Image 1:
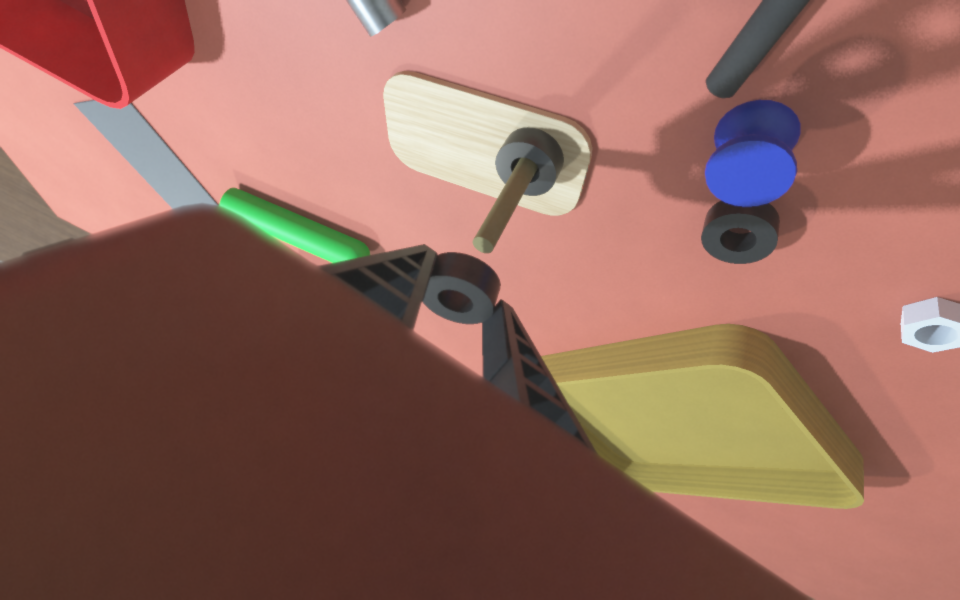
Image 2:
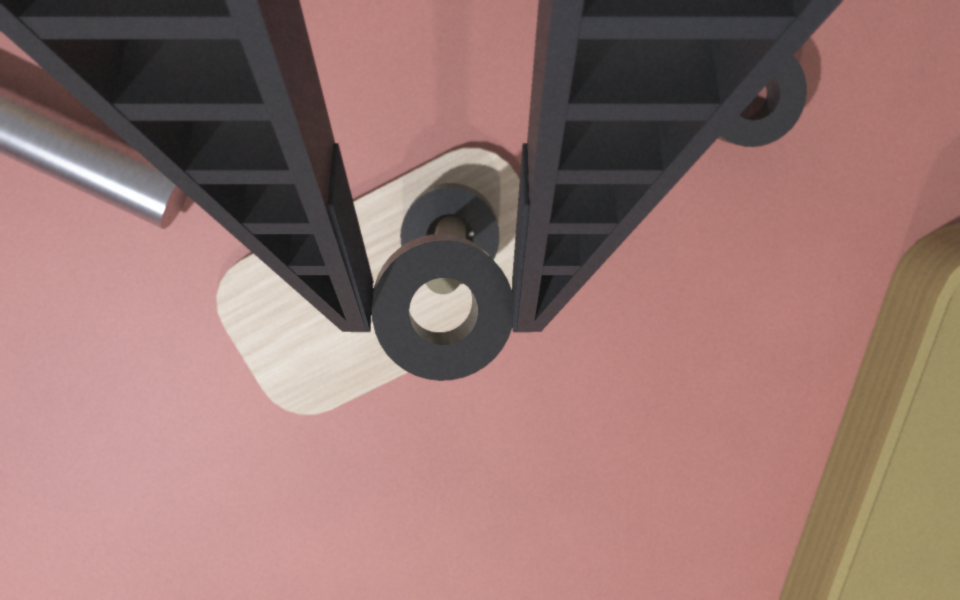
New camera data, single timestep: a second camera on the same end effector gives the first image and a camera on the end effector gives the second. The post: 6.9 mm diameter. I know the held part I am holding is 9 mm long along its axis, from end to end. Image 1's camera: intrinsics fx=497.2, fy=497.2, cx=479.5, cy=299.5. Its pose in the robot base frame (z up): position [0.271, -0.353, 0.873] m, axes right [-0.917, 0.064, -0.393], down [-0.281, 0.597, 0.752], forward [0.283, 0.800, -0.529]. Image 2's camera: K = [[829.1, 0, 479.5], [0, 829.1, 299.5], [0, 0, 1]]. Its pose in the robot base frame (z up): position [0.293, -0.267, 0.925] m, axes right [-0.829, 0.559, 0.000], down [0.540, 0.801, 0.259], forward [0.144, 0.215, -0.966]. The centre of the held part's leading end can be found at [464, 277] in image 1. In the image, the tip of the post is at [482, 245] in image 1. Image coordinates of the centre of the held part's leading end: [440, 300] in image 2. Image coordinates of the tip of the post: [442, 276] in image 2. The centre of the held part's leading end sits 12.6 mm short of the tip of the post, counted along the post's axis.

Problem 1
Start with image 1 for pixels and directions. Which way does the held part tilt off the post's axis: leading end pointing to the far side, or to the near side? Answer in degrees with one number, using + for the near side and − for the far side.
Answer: -3

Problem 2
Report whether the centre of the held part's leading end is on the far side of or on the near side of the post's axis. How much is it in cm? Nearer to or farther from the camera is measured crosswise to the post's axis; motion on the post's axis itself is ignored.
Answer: 0.1 cm to the far side

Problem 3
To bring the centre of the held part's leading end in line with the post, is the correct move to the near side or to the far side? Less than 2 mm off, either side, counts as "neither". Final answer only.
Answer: neither

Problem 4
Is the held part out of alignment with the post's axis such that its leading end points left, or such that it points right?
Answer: left

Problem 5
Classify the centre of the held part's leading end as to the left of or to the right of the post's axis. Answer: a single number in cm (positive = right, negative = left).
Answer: 0.0
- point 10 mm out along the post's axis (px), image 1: [469, 269]
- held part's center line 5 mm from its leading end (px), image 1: [459, 290]
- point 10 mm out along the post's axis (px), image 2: [440, 289]
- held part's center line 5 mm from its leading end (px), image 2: [442, 306]
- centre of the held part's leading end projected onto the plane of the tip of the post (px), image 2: [443, 282]
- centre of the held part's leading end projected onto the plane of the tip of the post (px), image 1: [481, 247]

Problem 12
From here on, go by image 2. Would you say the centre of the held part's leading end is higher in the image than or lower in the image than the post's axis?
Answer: lower

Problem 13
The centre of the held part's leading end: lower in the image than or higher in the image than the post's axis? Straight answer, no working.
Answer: lower
